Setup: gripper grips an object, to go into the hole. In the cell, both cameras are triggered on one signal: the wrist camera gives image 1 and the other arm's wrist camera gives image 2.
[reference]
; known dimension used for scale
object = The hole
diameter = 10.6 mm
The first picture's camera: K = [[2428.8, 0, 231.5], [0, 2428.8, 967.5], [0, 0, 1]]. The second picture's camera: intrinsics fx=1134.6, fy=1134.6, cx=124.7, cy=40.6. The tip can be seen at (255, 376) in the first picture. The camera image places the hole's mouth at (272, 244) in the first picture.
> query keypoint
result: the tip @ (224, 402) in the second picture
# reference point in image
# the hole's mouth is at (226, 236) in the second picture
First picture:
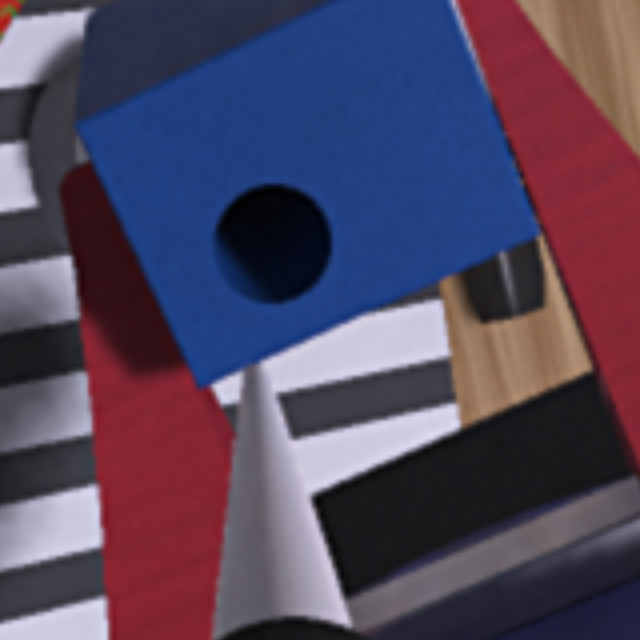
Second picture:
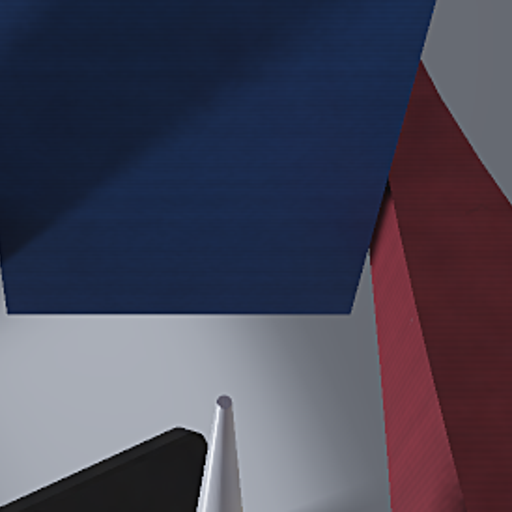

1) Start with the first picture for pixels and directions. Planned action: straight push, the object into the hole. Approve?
Not yet. Swing the object's back end 5° up in the image, pivoting on its tip. Shift the object 3 mm right and 1 mm down in the image. Then guide it straight in.
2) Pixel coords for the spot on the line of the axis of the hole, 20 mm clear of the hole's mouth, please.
(284, 307)
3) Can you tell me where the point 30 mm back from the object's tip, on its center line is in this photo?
(274, 558)
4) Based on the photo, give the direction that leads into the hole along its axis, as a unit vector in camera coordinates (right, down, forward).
[-0.03, -0.51, 0.86]
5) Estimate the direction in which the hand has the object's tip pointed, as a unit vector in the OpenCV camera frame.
[-0.03, -0.59, 0.81]
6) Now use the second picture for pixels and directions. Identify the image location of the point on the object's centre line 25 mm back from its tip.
(220, 495)
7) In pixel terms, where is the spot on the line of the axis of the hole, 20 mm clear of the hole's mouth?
(215, 334)
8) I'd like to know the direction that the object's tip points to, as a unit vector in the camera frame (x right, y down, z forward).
[-0.04, -0.75, -0.66]
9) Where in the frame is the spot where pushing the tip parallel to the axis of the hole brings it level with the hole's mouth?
(248, 220)
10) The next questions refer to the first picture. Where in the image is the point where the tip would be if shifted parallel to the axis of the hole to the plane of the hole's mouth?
(237, 236)
